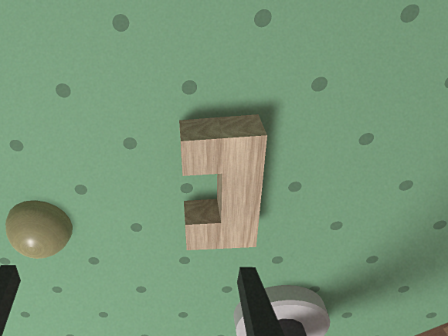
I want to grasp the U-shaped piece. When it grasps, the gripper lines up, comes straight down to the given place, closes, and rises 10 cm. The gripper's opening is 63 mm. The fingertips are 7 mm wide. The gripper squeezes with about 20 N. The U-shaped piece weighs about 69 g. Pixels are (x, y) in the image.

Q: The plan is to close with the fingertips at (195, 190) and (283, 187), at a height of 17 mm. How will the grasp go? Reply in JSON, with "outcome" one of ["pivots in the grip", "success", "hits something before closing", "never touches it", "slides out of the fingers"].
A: {"outcome": "success"}
